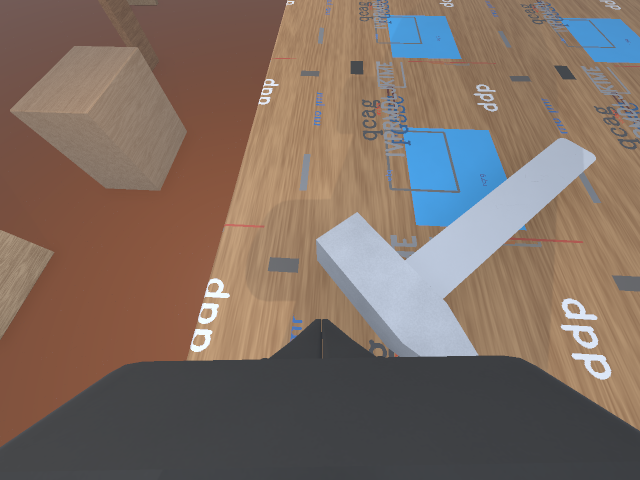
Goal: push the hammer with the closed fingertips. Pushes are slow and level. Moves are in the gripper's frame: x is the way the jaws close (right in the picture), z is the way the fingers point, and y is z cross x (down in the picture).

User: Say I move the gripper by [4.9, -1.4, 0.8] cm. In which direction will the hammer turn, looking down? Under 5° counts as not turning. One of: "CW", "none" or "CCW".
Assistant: none
